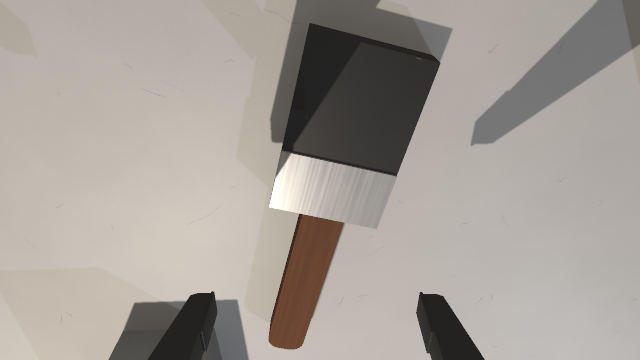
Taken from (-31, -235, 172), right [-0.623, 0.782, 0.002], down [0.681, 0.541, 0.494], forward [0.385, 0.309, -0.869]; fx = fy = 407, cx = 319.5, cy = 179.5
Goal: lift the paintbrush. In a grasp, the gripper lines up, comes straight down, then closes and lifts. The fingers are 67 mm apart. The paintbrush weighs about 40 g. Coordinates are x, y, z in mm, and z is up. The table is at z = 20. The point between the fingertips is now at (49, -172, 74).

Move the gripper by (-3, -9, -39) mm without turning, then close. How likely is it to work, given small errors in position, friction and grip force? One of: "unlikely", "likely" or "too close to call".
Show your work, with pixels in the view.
Open fingertips: (222, 215) and (388, 216)
Their height above the table: 15 mm
Way in: clear.
Between the pads: nothing. They close 2 mm short of it.
Answer: unlikely

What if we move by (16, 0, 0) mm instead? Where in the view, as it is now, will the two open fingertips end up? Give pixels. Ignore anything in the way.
(192, 327) and (385, 328)

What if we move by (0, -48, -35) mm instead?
(126, 172) and (306, 173)

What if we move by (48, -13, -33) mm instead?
(148, 293) and (302, 294)

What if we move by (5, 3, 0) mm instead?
(217, 314) and (414, 315)

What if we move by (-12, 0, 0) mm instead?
(236, 279) and (445, 280)
